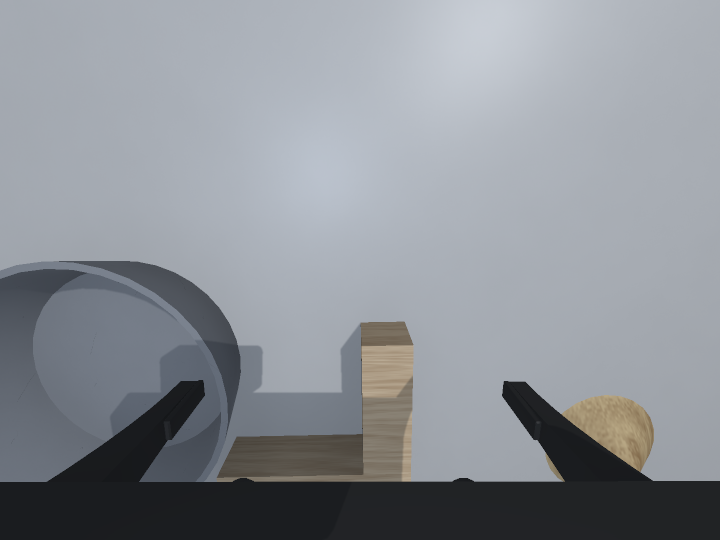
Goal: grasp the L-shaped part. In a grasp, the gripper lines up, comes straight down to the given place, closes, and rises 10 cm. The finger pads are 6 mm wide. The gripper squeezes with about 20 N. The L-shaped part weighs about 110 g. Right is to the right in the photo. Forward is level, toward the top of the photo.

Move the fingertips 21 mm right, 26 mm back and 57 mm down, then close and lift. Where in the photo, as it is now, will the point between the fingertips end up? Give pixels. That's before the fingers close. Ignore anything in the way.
[393, 372]

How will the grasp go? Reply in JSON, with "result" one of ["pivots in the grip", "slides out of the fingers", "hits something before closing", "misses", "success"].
{"result": "misses"}
